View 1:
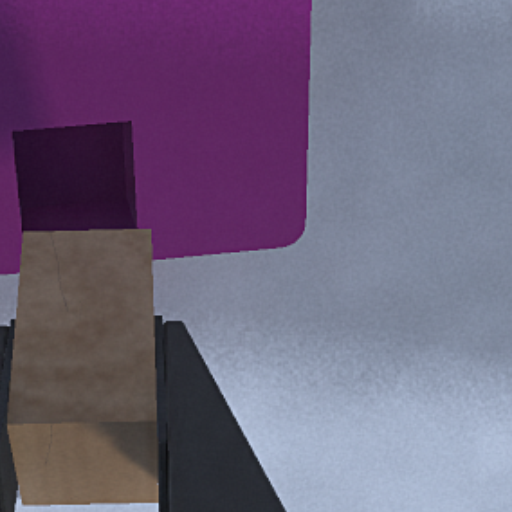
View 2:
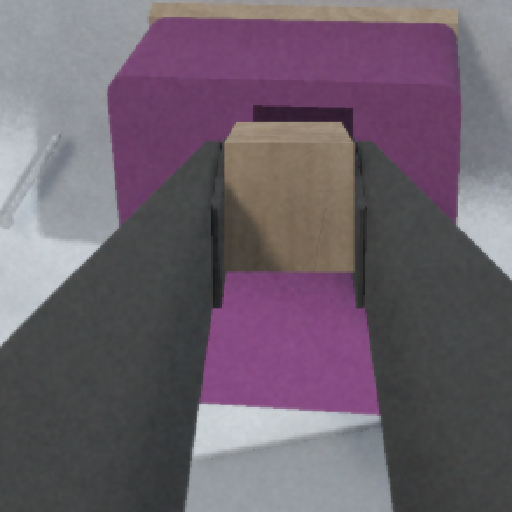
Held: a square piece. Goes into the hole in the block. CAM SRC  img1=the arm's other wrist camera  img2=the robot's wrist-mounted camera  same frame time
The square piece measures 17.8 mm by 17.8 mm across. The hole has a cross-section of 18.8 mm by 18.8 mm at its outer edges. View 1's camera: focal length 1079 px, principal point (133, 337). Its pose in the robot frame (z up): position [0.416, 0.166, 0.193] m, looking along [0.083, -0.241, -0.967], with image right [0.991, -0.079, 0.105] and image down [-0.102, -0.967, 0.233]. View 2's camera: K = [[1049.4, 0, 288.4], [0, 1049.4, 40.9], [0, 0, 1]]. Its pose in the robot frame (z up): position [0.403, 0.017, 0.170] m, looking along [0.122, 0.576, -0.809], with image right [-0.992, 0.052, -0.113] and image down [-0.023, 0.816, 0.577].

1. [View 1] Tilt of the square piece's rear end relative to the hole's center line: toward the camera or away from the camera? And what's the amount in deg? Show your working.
Tip at (90, 275)
30 mm back along its center line: (86, 444)
If it were straight, that would be at (112, 378)
The difference has a component of 68.9 px away from the camera
At about 6.88 px/mm, that's 68.9 / 6.88 = 10.0 mm
Its rear end leans asin(10.0 / 30) = 19° that way, so its tip points toward the camera
=> 19° away
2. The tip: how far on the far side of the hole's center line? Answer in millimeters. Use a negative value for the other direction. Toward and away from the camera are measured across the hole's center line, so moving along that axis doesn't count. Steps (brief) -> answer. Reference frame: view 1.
View 1: tip at (90, 275), hole at (76, 183)
View 2: tip at (288, 174), hole at (303, 151)
Let g be the gap along the axis, d the offset away from view 1's camera, and s the offset to the right in view 1
s ≈ -0.8 mm
In view 1 it looks 13.3 mm out along the axis: 0.34 g + 0.94 d + 0.01 s = 13.3
In view 2 it looks 4.4 mm out along the axis: 0.47 g - 0.83 d + 0.3 s = 4.4
Solving: g = 21.3 mm, d = 6.5 mm
=> +6.5
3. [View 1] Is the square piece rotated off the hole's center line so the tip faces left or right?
right
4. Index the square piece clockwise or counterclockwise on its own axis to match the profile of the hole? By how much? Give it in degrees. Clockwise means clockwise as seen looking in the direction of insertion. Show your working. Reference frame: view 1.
Across its tip, its midline runs from (29, 277) to (152, 273)
Matched to the hole, that would run from (29, 277) to (152, 273)
So it's rolled about 0°
=> 0°
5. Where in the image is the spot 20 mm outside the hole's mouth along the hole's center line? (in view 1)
(86, 230)
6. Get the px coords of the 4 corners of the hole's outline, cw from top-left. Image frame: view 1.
(11, 131), (131, 120), (137, 232), (23, 243)
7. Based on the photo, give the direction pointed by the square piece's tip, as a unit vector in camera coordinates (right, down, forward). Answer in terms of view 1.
[-0.01, -0.75, 0.66]
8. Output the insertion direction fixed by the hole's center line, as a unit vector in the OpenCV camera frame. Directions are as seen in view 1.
[-0.12, -0.46, 0.88]
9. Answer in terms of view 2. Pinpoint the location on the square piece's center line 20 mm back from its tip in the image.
(288, 192)
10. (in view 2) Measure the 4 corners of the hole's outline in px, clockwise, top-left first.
(253, 105), (352, 108), (352, 196), (256, 192)
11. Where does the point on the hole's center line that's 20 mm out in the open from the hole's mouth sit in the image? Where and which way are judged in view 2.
(290, 204)
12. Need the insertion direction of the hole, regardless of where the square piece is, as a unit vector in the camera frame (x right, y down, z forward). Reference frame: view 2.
[0.12, -0.36, 0.93]
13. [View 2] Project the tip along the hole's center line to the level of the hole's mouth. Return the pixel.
(302, 120)
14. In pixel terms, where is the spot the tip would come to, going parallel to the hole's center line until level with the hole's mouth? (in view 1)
(79, 221)
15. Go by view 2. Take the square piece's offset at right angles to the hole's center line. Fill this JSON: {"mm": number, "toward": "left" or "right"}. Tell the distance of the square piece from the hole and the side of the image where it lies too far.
{"mm": 1.5, "toward": "left"}
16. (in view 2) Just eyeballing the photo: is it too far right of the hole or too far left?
It's too far left.
